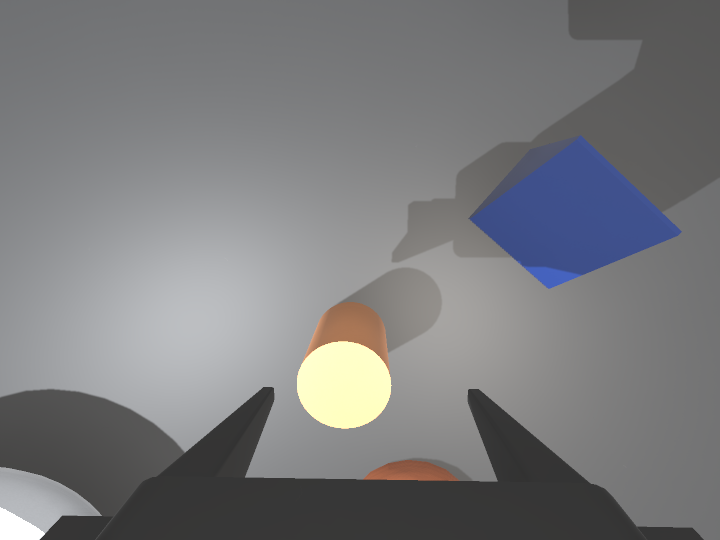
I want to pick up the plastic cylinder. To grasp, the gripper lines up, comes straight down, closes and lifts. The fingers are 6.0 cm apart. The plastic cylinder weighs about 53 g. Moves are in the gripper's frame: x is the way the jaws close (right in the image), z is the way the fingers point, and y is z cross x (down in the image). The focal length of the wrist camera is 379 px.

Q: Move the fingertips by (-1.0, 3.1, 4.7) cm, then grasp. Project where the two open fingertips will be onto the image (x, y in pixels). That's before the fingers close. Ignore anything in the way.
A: (280, 402) and (414, 403)

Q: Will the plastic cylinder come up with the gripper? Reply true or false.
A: false
